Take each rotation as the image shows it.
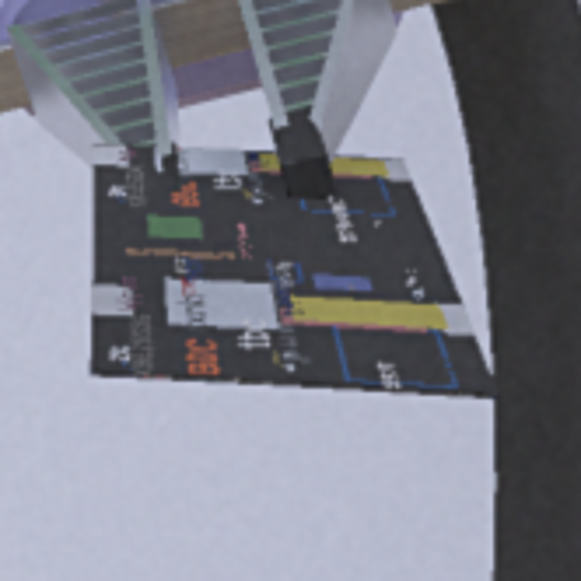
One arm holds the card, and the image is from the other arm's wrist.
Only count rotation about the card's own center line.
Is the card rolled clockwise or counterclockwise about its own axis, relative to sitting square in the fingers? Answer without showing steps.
clockwise
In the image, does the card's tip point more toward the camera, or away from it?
toward
